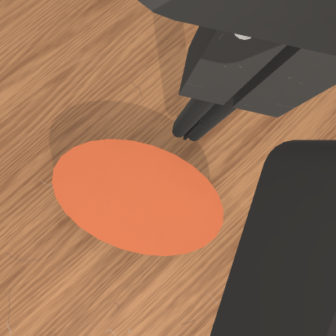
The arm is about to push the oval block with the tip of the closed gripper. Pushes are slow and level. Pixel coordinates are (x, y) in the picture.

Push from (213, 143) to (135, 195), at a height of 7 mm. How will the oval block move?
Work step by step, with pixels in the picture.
In the picture, it goes mostly left.
The center of mass is at (135, 196).
The push's line passes through the center of mass.
Pushing left, through the center of mass, slides it with almost no turn.
Answer: It slides along with almost no turn.
